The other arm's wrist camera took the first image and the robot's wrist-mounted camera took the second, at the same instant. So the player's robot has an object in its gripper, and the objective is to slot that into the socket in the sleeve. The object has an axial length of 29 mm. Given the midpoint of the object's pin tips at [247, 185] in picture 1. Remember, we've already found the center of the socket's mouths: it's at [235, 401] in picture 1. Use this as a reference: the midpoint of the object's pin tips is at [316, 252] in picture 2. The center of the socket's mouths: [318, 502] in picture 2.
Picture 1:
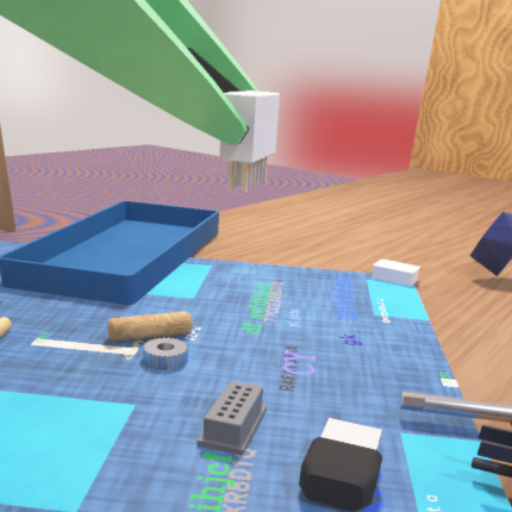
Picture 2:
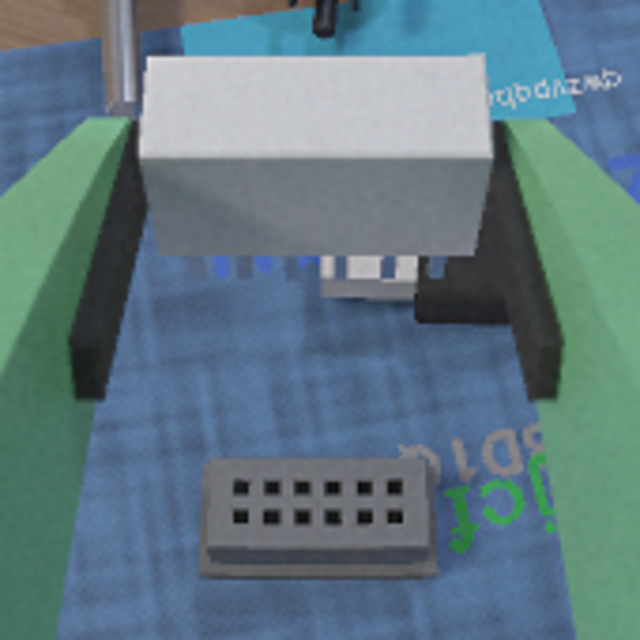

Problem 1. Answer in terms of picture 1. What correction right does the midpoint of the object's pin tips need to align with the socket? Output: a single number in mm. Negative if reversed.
-0.2
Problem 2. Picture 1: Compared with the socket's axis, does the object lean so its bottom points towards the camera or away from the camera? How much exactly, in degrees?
0 degrees
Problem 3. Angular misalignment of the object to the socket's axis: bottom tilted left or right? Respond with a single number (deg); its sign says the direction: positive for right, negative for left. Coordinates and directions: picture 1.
0
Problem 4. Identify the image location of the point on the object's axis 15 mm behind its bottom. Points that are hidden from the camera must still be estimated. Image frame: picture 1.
[250, 138]
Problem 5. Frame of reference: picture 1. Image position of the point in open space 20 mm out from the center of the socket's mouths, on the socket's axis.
[237, 359]
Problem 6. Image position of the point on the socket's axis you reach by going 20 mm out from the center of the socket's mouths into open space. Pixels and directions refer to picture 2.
[318, 463]
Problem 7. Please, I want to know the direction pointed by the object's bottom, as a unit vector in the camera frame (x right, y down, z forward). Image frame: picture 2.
[0.00, 0.60, 0.80]
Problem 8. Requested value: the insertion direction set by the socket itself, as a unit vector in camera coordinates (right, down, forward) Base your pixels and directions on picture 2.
[0.00, 0.60, 0.80]
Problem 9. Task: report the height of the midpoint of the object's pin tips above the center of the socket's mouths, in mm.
88.9
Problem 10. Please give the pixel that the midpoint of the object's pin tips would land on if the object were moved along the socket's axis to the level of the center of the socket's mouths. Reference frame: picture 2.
[316, 501]
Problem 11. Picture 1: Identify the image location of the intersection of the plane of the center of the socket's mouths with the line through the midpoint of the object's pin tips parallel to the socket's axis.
[235, 400]
